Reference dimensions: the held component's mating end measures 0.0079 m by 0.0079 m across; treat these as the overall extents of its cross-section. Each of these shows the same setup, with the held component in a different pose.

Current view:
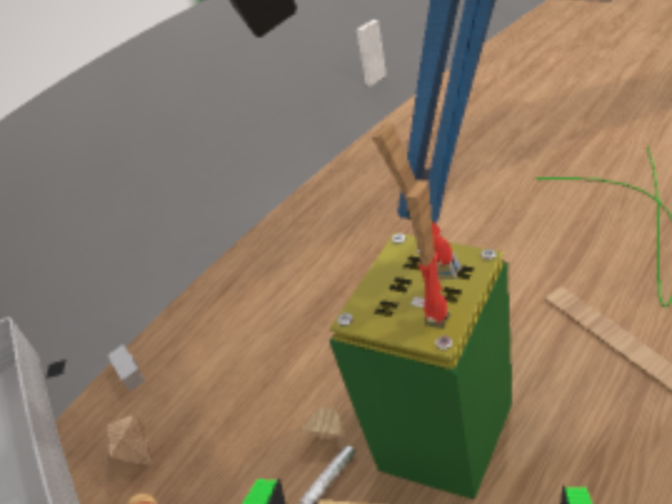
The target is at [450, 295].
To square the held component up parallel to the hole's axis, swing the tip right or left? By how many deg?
left, 15.0°
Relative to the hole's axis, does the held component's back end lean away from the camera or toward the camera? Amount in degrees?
away, 6.7°
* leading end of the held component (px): [450, 274]

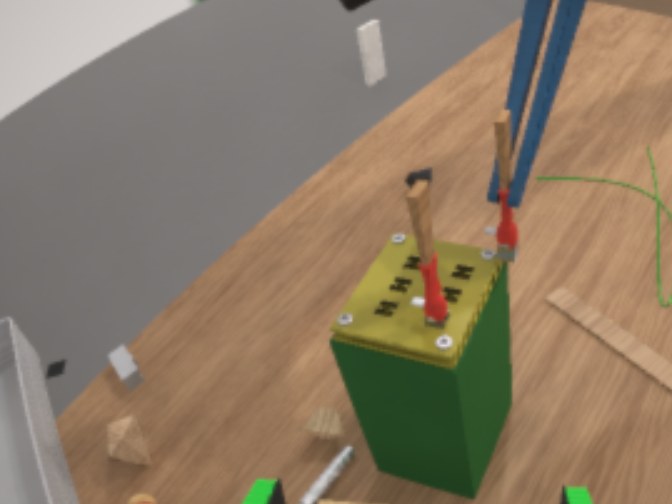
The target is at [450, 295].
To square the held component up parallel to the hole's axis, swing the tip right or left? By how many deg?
0.0°
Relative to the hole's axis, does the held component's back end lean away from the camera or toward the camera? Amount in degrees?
0.0°
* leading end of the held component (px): [508, 256]

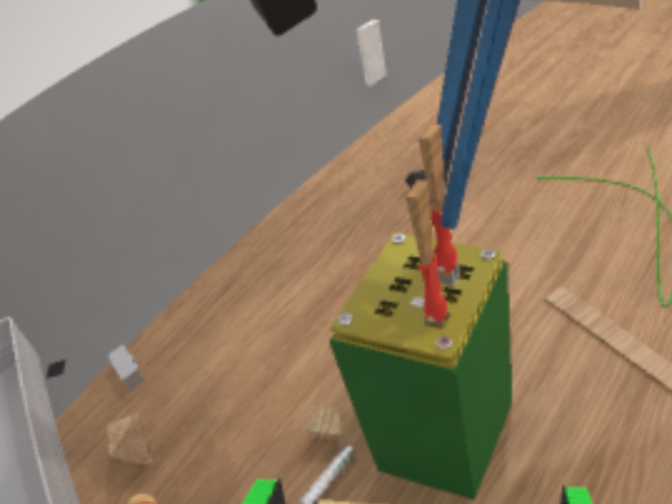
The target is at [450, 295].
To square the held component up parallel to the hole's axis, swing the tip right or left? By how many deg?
0.0°
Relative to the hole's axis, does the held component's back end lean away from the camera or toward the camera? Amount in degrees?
0.0°
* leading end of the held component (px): [448, 279]

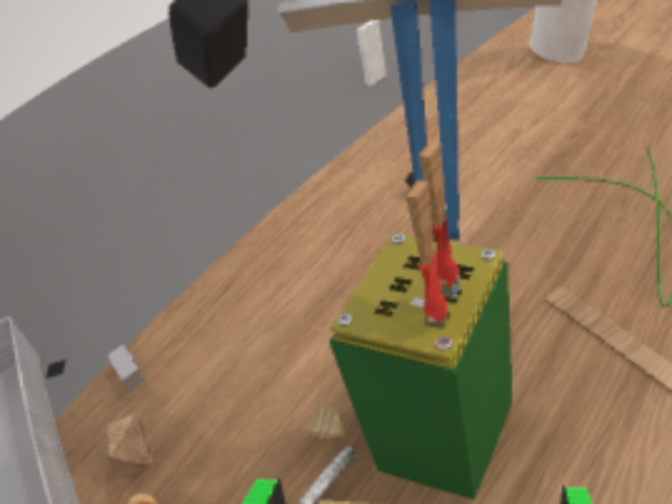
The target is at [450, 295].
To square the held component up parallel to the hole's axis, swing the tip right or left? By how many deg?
left, 0.3°
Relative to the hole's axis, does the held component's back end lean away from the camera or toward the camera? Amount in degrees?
away, 0.1°
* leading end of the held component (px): [449, 292]

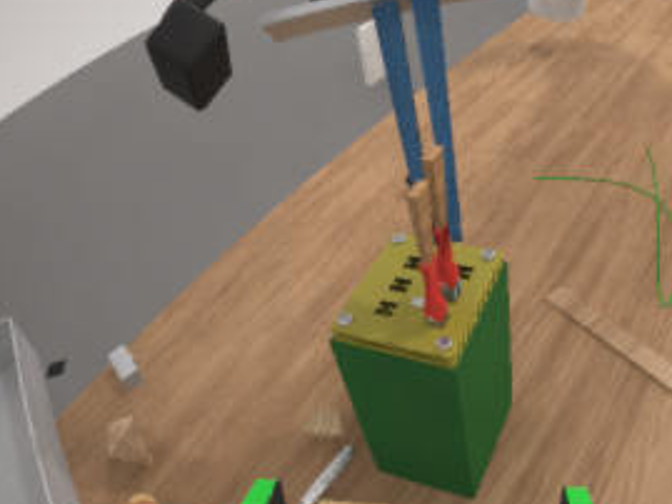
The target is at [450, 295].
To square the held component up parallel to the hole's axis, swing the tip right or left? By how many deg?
0.0°
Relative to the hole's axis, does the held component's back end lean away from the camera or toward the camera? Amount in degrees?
away, 0.1°
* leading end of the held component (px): [450, 295]

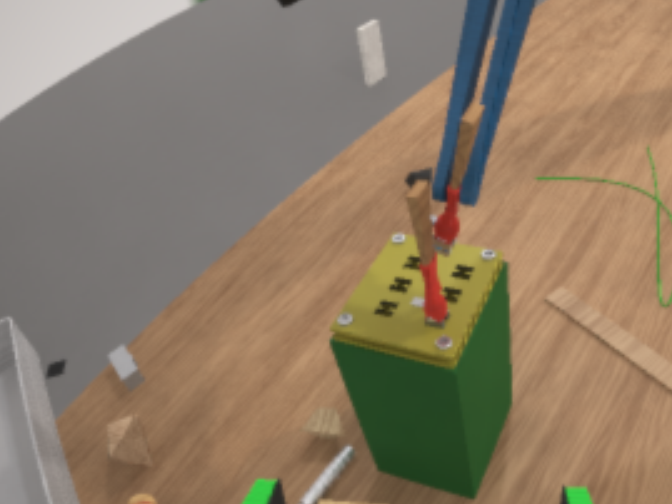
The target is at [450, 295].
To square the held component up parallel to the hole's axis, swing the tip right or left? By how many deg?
right, 11.9°
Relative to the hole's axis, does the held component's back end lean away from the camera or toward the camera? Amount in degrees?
toward, 15.0°
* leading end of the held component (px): [442, 247]
